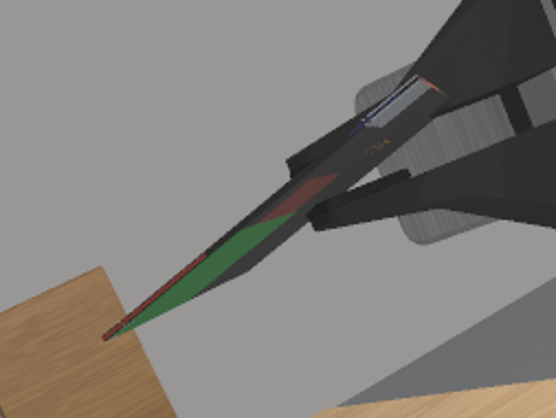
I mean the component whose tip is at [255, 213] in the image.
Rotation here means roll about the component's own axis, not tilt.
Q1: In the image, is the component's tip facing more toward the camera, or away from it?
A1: toward

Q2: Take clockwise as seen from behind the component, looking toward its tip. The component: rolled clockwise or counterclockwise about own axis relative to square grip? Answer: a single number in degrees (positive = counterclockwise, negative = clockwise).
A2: -17

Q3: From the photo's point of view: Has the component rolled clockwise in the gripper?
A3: no
